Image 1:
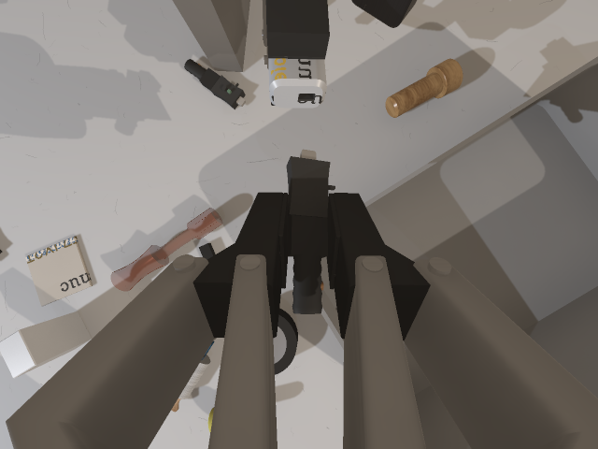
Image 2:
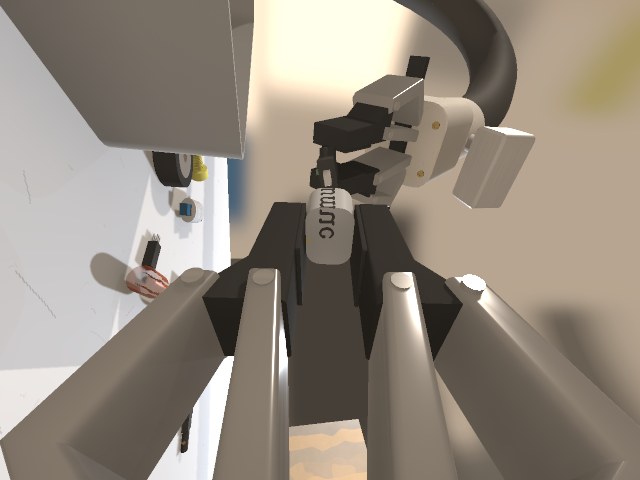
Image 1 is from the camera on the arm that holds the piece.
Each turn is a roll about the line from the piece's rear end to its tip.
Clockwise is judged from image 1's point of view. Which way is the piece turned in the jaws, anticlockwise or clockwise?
Clockwise
